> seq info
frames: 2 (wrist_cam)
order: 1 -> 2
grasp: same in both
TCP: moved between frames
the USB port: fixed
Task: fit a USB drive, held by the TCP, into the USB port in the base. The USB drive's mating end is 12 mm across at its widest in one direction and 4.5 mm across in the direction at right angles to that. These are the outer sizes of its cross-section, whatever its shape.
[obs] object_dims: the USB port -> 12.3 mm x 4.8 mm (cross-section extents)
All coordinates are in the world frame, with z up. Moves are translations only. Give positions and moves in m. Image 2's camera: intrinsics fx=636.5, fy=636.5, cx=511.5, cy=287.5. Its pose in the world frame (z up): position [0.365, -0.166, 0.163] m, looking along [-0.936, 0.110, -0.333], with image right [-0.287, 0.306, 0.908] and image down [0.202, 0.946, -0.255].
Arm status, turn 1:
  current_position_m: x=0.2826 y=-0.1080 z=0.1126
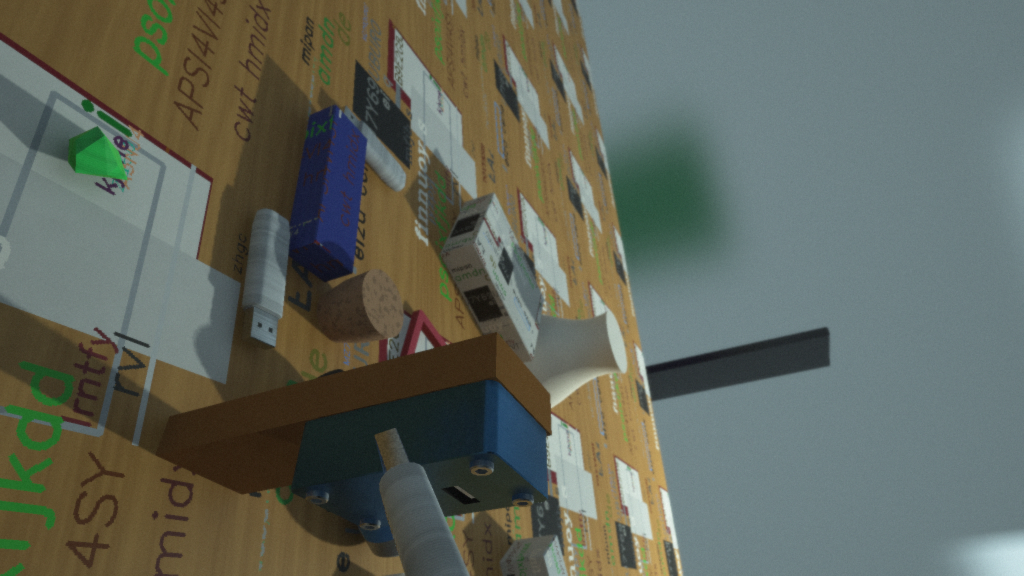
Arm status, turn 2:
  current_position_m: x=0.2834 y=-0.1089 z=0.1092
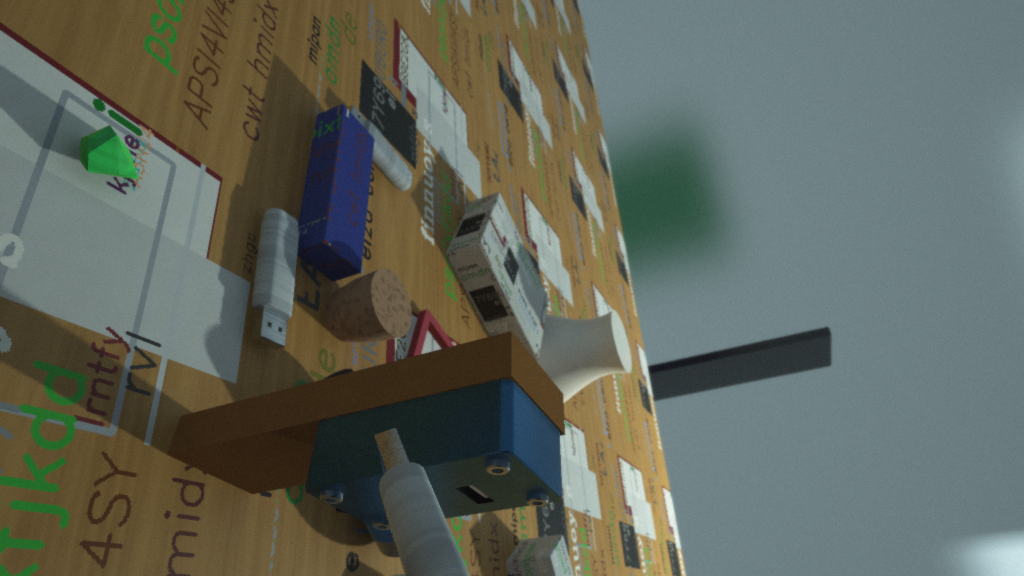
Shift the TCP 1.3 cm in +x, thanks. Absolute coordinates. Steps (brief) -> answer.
Now at x=0.2834 y=-0.1089 z=0.1092
Move by x=0.0130 y=0.0000 z=0.0000
x: 0.2834 + 0.0130 = 0.2964
y: -0.1089 + 0.0000 = -0.1089
z: 0.1092 + 0.0000 = 0.1092
Answer: x=0.2964 y=-0.1089 z=0.1092
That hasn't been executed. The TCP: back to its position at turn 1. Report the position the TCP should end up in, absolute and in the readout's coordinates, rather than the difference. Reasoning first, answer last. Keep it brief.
Now at x=0.2834 y=-0.1089 z=0.1092
Move by x=-0.0008 y=0.0009 z=0.0034
x: 0.2834 - 0.0008 = 0.2826
y: -0.1089 + 0.0009 = -0.1080
z: 0.1092 + 0.0034 = 0.1126
Answer: x=0.2826 y=-0.1080 z=0.1126
